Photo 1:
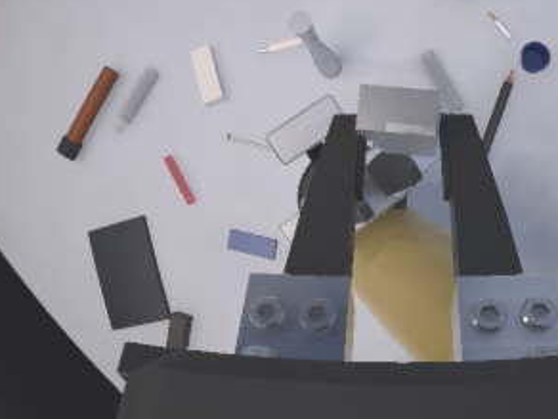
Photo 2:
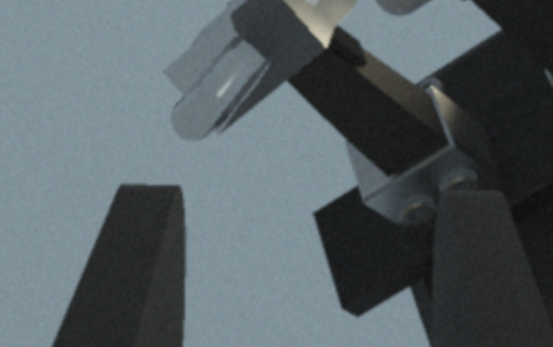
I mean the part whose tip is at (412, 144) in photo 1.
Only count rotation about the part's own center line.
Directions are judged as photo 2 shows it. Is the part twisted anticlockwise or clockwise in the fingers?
Anticlockwise
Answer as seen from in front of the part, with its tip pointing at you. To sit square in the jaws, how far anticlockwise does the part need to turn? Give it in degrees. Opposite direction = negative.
-6
